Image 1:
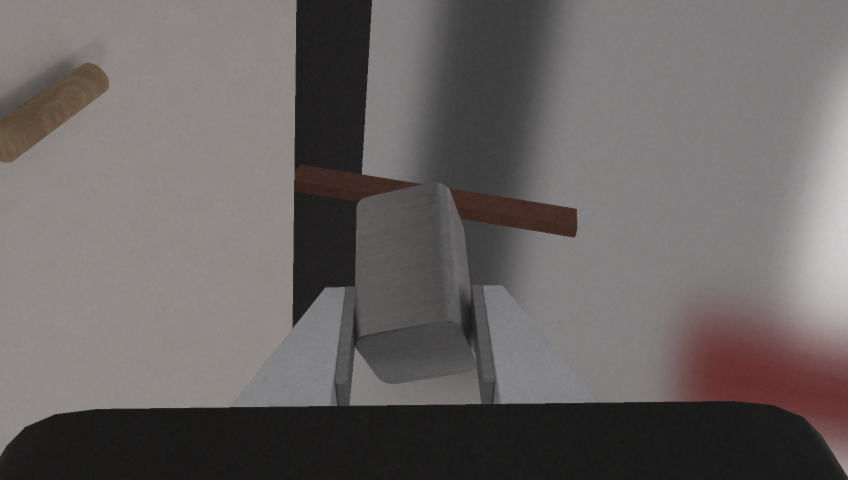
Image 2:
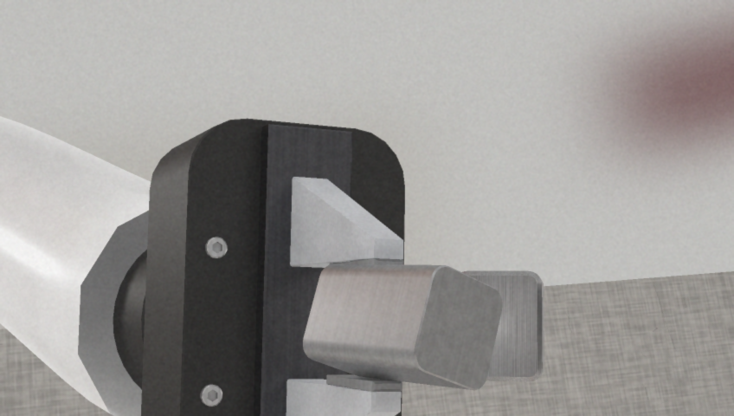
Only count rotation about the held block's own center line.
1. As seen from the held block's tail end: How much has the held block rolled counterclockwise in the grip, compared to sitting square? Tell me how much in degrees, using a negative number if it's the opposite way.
+16
